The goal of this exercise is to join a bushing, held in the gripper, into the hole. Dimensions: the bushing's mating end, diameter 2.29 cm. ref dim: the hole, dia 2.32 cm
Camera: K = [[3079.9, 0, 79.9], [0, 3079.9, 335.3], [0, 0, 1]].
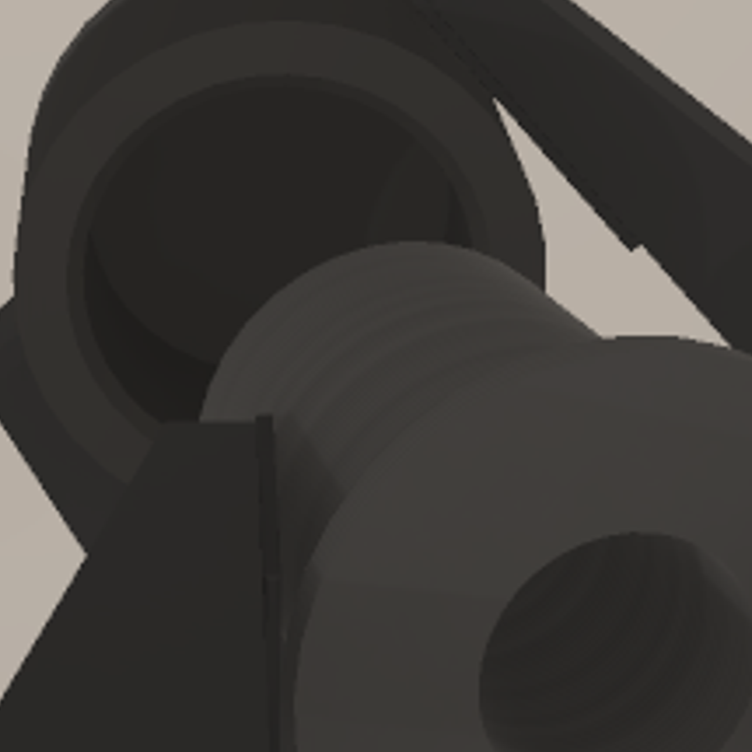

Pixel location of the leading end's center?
x=396, y=441
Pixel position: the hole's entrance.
x=279, y=281
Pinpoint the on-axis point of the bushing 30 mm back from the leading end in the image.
x=602, y=654
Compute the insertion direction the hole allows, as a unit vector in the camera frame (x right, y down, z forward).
[0.02, -0.32, 0.95]
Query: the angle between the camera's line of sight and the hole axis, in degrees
18°
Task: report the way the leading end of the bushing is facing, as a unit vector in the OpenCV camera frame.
[-0.22, -0.30, 0.93]
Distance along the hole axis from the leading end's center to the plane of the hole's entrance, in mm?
14.0 mm
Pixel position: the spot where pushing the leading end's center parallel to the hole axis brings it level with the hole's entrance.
x=378, y=358
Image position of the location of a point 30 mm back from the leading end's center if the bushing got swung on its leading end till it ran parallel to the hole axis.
x=446, y=672
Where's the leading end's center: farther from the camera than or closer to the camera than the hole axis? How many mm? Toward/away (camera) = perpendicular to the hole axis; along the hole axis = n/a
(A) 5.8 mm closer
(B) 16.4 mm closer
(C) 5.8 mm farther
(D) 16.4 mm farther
C
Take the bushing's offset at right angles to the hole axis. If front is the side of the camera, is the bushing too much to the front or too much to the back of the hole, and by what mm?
Too much to the back, 5.8 mm.
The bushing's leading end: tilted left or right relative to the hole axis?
Left
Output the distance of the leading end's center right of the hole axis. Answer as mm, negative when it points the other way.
5.0
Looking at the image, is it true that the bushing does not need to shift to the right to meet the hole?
Yes
